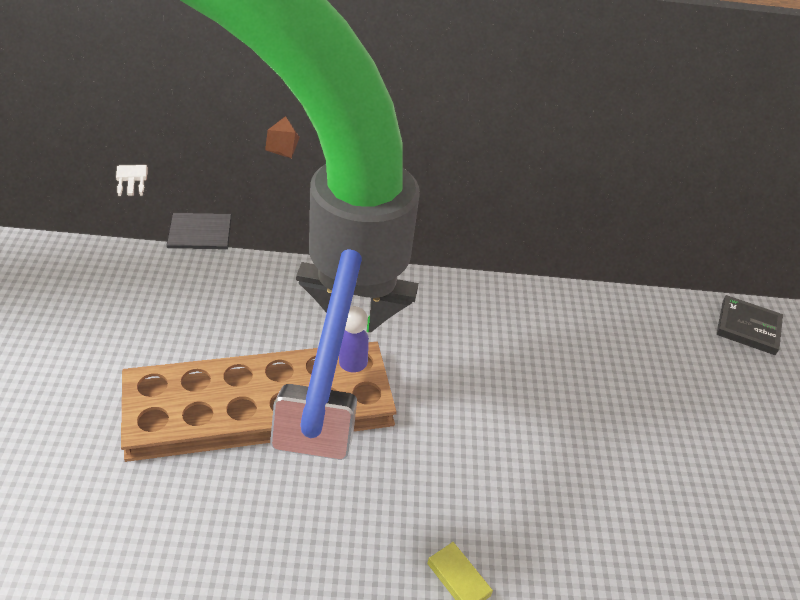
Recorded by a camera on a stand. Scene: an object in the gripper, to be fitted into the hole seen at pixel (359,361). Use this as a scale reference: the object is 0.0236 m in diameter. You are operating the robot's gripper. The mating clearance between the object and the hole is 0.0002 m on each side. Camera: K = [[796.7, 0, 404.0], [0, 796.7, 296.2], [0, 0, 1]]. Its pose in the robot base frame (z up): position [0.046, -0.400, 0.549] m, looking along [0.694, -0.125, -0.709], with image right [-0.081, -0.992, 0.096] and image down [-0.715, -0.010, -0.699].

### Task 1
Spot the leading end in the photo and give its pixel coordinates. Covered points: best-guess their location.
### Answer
(353, 361)
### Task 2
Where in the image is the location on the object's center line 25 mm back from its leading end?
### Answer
(353, 341)
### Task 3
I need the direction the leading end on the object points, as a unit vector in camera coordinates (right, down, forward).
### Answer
[-0.06, 0.70, 0.71]
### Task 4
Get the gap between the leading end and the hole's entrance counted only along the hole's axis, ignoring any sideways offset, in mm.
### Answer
25.2 mm
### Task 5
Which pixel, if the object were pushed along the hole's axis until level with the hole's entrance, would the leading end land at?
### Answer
(351, 380)
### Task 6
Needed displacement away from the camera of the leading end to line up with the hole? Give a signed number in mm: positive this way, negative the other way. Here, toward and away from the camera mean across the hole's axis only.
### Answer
21.7
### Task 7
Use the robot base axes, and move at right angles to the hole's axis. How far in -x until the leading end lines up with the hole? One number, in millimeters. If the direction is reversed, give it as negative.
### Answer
-21.0
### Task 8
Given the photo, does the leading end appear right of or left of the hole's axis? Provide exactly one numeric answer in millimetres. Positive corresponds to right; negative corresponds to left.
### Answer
-5.1
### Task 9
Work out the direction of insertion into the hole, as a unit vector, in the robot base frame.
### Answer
[0.00, 0.00, -1.00]
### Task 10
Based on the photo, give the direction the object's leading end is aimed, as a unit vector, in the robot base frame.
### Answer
[-0.01, -0.04, -1.00]
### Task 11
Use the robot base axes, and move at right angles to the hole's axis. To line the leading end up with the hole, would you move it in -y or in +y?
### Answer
-y
